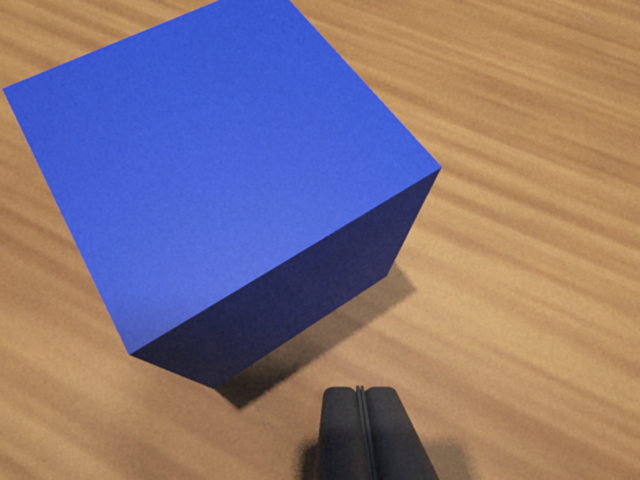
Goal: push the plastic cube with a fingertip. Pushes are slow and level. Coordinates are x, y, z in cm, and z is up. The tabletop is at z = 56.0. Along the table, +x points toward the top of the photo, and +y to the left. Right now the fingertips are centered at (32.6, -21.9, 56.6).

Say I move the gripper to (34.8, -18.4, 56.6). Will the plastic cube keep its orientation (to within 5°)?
No.

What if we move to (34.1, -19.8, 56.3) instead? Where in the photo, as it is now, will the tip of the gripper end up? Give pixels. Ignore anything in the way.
(258, 331)

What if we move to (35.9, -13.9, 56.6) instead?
(10, 246)
